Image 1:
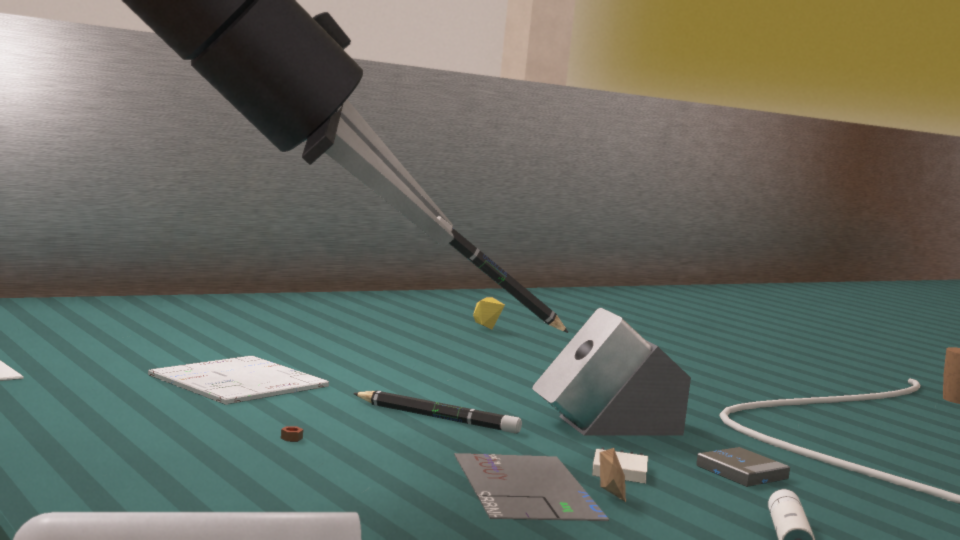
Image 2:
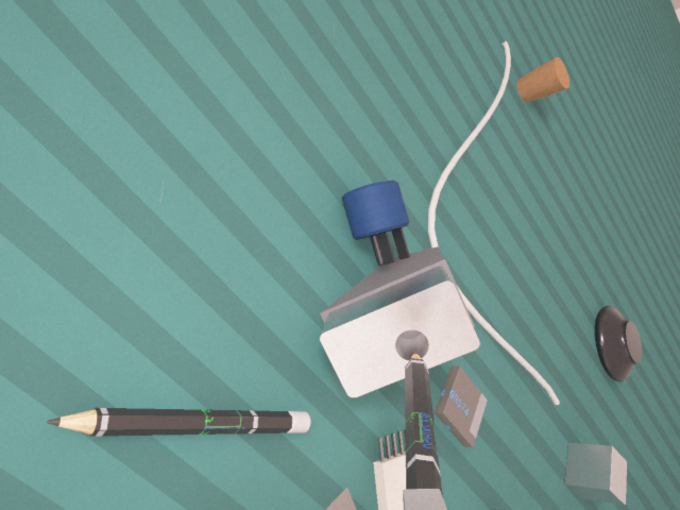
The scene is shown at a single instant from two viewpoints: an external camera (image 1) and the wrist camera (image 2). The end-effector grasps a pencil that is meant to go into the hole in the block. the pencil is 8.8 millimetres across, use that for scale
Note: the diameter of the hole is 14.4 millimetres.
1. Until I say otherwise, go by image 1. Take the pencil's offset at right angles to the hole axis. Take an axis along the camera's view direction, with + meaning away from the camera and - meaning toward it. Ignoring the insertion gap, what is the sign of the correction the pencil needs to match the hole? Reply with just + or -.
-

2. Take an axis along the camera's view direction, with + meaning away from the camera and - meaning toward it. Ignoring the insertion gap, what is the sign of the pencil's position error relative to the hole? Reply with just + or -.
+

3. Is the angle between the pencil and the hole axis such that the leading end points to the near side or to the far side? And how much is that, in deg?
Near side, 0.5 degrees
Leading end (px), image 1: (567, 332)
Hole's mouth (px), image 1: (584, 349)
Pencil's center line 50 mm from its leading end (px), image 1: (503, 279)
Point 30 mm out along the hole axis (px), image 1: (548, 317)
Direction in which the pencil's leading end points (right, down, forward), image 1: [0.73, 0.60, 0.33]
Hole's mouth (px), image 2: (412, 345)
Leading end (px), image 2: (415, 353)
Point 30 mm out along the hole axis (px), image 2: (417, 377)
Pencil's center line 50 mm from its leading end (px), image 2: (419, 421)
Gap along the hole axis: 13.9 mm
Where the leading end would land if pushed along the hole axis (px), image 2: (413, 340)
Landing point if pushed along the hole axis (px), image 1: (584, 347)
